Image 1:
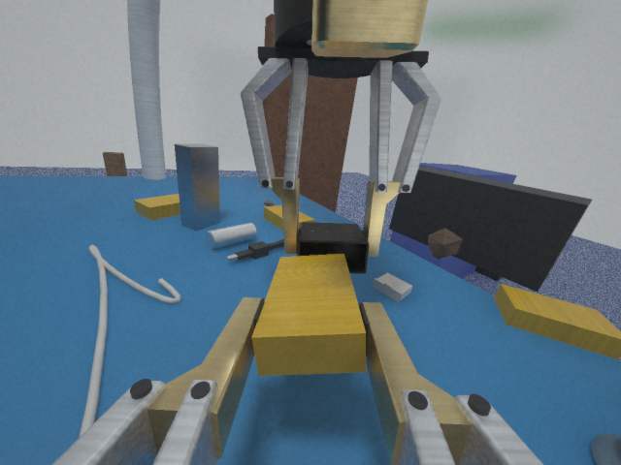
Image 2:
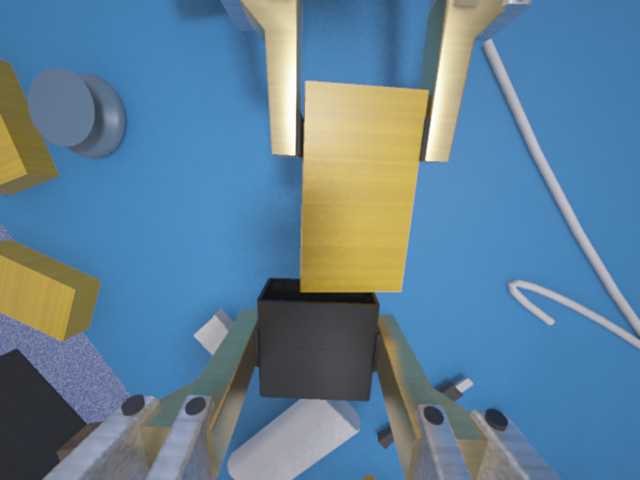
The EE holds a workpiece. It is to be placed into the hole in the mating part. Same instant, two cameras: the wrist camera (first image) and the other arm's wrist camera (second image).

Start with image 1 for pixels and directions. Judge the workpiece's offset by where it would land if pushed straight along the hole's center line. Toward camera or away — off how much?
6.5 mm away from the camera.
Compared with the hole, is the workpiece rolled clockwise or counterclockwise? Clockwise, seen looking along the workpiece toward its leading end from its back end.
Counterclockwise
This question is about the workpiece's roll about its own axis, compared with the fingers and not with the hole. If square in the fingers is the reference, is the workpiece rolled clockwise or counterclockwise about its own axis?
Counterclockwise
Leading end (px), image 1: [313, 267]
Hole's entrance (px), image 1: [332, 257]
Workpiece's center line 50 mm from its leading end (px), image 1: [311, 317]
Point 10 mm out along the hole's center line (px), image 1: [333, 263]
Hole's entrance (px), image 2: [318, 290]
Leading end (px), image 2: [347, 282]
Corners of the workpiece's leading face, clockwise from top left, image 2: [300, 274], [386, 274], [401, 291], [300, 292]
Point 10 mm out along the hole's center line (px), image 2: [319, 266]
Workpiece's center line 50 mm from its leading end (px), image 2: [357, 159]
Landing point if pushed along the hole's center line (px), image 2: [347, 283]
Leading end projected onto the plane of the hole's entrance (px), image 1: [313, 267]
